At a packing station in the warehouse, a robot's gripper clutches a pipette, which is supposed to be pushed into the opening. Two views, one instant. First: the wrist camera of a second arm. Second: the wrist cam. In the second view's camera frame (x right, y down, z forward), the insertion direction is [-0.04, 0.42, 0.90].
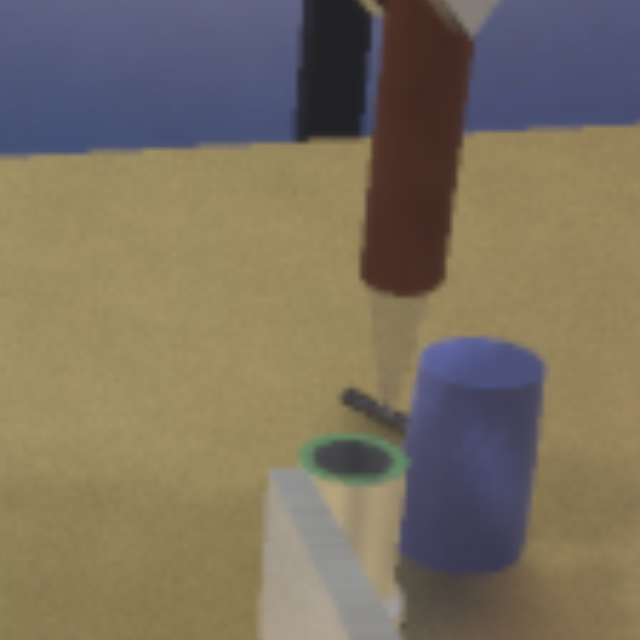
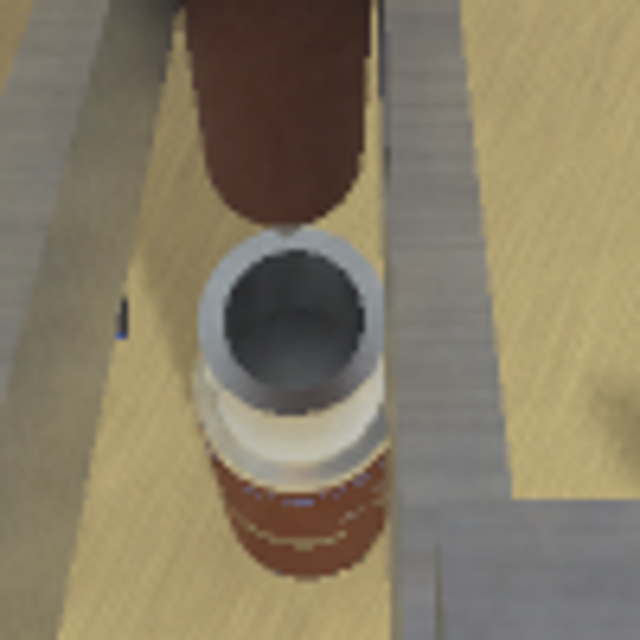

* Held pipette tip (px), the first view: (386, 412)
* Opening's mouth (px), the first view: (352, 458)
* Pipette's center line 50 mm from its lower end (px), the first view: (417, 134)
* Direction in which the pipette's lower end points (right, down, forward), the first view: [0.00, 0.84, 0.54]
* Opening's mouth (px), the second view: (293, 319)
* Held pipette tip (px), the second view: (287, 227)
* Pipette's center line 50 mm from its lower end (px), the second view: (279, 58)
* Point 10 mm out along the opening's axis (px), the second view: (291, 295)
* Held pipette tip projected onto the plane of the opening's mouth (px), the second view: (289, 244)
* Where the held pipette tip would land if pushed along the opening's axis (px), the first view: (382, 445)

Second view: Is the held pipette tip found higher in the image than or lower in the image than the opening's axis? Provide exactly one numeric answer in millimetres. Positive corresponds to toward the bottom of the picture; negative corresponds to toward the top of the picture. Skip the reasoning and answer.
-7.7

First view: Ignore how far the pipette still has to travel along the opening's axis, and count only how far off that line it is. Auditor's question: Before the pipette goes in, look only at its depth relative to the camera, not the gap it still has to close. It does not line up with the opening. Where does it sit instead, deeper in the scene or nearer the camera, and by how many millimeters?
Deeper in the scene, 5.9 mm

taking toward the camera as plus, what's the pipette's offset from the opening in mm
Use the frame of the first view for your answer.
-5.9 mm

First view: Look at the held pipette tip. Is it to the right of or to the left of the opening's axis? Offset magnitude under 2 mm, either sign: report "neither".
Right

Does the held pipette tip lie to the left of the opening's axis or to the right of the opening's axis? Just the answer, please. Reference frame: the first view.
Right
